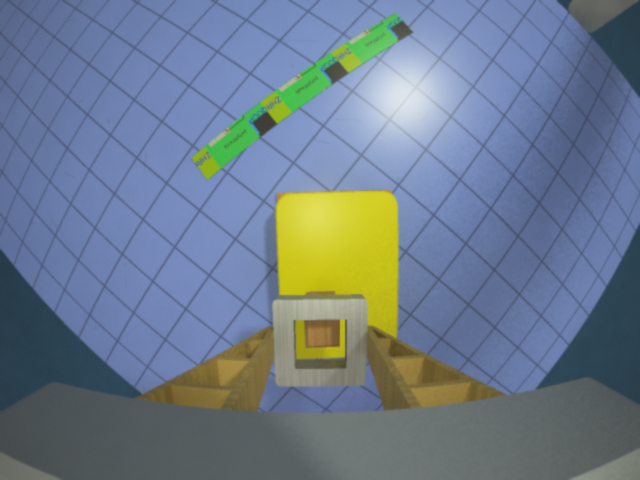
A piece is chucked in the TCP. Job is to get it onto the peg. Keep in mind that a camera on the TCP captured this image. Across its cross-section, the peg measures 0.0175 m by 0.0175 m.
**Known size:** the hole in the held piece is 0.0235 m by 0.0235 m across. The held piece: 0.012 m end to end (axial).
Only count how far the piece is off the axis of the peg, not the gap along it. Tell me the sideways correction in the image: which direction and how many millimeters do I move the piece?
Right, 1 mm
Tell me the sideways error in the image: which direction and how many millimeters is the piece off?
Left, 1 mm
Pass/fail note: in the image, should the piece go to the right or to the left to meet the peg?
To the right
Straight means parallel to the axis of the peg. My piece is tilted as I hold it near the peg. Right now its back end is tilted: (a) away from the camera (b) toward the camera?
b
